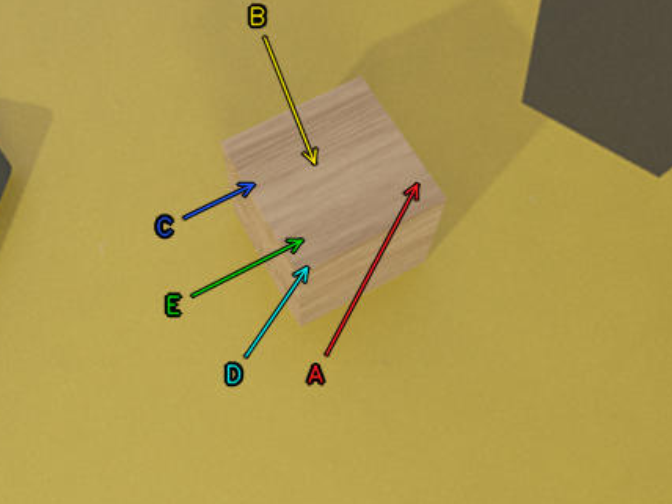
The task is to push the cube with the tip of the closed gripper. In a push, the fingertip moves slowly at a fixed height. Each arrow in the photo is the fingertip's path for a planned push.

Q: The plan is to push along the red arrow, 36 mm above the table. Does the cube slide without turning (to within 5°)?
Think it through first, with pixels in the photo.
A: The push goes from (326, 354) to (416, 185).
In the photo, it goes mostly up.
The center of mass is at (329, 206). Projected to the push's height, it's at (330, 191).
The push's line passes right of the center of mass.
Pushing up, right of the center of mass, turns it counterclockwise.
Answer: No
